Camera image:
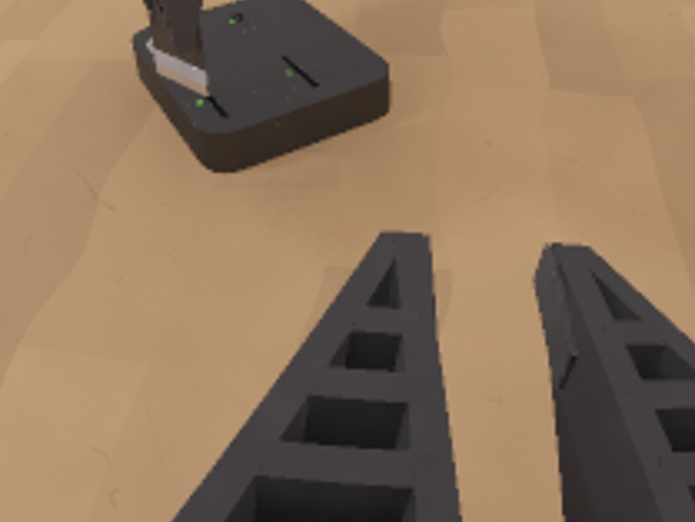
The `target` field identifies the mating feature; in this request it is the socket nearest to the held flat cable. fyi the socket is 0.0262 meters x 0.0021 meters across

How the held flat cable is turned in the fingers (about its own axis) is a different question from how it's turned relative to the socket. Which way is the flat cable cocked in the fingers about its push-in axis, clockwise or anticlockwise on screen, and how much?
anticlockwise, 22°
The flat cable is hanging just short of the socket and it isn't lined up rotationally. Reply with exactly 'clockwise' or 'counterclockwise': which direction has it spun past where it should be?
counterclockwise
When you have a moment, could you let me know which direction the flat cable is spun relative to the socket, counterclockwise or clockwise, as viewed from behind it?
Counterclockwise
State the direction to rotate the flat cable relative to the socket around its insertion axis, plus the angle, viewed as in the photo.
clockwise, 22°
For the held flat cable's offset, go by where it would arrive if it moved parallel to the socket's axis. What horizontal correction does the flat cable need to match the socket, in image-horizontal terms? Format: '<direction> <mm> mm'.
right 9 mm
